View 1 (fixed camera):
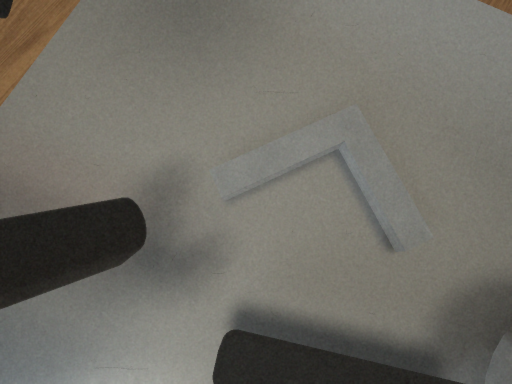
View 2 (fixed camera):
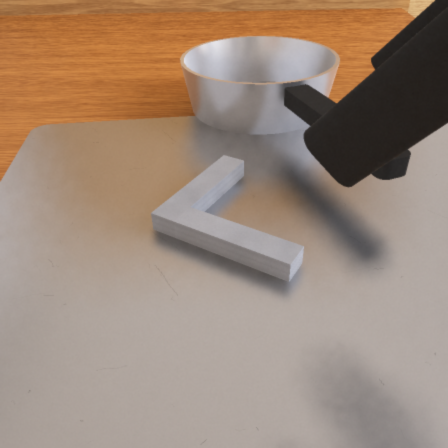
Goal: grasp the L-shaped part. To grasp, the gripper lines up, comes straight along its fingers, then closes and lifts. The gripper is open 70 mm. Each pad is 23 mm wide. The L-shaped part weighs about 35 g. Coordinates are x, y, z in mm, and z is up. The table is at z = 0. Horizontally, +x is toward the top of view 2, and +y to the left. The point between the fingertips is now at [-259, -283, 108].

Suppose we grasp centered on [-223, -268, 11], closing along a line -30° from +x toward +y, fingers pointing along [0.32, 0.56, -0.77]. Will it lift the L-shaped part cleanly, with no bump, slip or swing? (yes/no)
yes

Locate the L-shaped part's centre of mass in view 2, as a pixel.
[216, 213]
